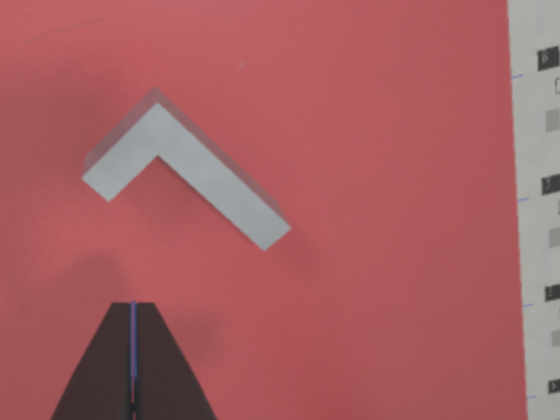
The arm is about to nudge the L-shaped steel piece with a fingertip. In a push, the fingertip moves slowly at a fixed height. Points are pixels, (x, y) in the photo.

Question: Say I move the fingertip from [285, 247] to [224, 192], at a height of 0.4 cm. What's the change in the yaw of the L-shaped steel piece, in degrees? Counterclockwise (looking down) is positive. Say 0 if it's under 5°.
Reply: 0
